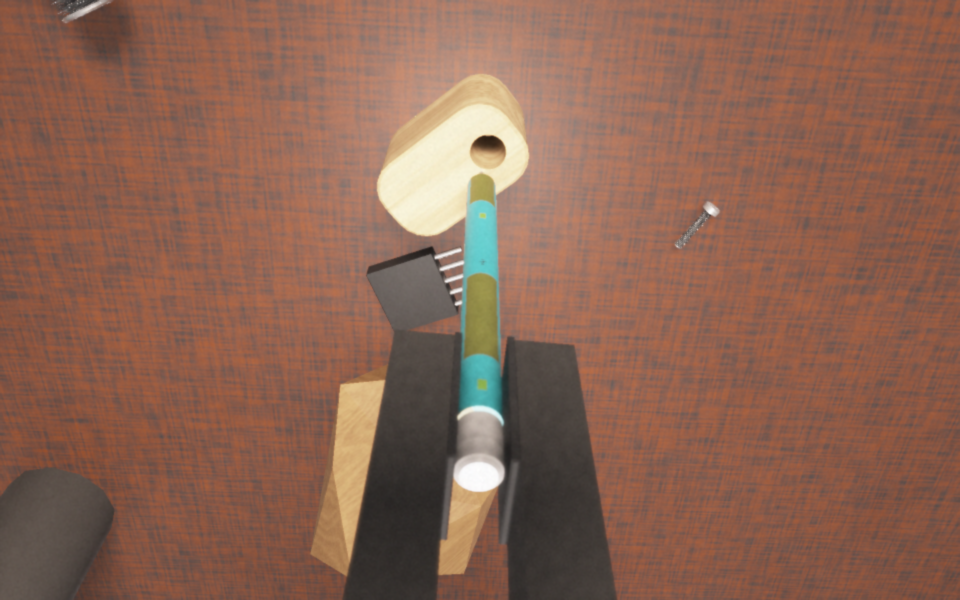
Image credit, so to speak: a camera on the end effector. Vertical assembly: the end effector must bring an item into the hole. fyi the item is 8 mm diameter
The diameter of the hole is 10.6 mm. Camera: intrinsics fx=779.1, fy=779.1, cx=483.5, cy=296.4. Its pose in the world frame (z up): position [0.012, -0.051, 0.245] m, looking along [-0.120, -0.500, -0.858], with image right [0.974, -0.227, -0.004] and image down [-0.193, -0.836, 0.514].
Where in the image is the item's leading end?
(481, 171)
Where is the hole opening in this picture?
(488, 152)
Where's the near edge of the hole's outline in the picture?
(488, 134)
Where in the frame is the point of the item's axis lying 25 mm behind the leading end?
(481, 208)
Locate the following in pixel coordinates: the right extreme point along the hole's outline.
(506, 152)
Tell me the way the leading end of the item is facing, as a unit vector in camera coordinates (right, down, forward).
[0.00, -0.52, 0.85]
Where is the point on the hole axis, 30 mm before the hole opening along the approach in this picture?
(488, 194)
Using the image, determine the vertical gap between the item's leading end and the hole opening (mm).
1.0
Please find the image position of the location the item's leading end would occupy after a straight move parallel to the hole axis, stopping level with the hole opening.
(481, 170)
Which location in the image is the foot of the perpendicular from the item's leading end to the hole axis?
(488, 153)
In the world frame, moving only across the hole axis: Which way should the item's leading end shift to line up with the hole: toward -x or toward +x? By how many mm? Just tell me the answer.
3.1 mm +x
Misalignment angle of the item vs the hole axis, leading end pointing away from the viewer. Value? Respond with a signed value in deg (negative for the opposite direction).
-0.7
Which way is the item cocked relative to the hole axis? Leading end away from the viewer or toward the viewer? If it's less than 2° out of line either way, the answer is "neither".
neither
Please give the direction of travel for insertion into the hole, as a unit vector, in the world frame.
[0.00, 0.00, -1.00]
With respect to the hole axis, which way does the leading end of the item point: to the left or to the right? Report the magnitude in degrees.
0.2° left
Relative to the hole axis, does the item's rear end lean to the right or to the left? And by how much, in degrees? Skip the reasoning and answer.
0.2° right
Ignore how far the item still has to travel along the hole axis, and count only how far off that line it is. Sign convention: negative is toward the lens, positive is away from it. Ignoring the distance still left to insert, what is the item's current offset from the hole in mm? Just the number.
5.6
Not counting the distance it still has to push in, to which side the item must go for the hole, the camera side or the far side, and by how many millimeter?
To the camera side, 5.6 mm.
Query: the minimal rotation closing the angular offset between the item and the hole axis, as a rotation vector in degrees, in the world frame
[-1, 0, 0]
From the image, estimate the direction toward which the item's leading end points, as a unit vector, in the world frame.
[0.00, 0.01, -1.00]
